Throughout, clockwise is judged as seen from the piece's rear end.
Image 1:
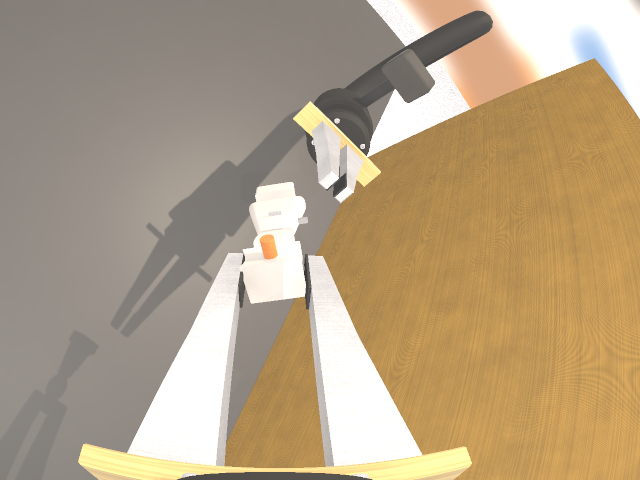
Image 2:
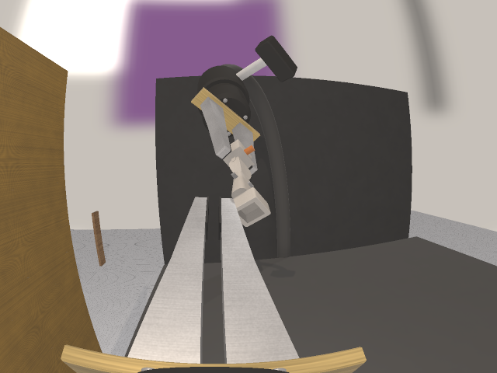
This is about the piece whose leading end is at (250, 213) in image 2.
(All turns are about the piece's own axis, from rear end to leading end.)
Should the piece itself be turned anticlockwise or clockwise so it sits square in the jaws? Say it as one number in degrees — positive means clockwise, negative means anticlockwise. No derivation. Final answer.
12
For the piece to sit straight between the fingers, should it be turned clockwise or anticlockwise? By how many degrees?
clockwise, 12°
